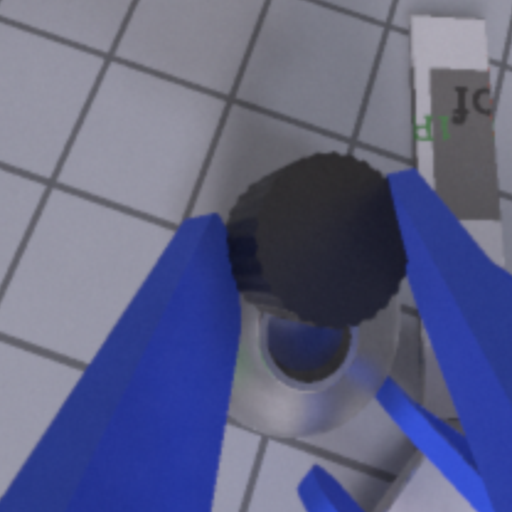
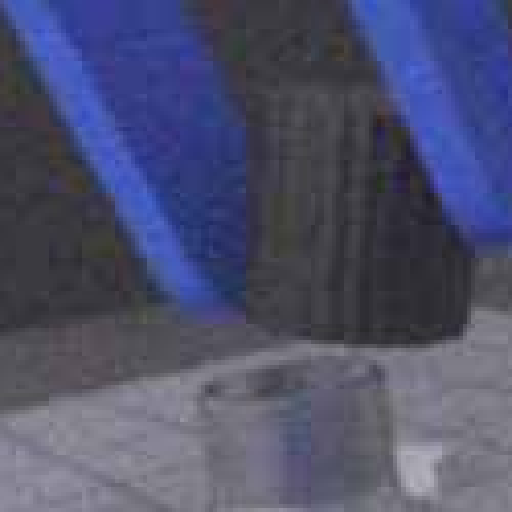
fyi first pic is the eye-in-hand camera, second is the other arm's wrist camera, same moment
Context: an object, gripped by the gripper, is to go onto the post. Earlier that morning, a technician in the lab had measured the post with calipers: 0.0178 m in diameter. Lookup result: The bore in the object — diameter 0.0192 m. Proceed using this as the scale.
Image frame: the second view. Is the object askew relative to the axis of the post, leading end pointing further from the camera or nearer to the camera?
further
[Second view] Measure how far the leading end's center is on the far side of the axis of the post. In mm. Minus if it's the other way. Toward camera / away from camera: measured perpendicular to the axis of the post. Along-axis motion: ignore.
13.4
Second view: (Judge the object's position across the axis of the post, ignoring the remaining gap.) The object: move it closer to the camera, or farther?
Closer
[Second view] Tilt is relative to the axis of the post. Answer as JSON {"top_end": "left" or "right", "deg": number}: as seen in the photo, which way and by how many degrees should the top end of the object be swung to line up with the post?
{"top_end": "left", "deg": 12}
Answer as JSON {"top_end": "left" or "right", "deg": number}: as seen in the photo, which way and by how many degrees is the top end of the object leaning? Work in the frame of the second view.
{"top_end": "right", "deg": 12}
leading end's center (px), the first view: (289, 242)
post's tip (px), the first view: (309, 334)
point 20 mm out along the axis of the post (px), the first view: (323, 355)
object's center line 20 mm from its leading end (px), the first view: (330, 236)
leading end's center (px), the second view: (353, 314)
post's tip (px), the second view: (289, 378)
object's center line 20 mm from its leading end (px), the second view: (369, 120)
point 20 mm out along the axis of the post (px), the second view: (258, 163)
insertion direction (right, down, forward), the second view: [0.15, 0.96, 0.24]
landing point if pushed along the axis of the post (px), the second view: (357, 343)
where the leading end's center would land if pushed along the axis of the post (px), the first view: (288, 242)
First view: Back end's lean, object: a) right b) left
a
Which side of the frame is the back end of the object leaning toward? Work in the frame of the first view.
Right
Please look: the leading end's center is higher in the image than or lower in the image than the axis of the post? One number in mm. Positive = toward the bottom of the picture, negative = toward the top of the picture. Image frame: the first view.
-14.7
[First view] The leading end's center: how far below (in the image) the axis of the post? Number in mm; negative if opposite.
-14.7
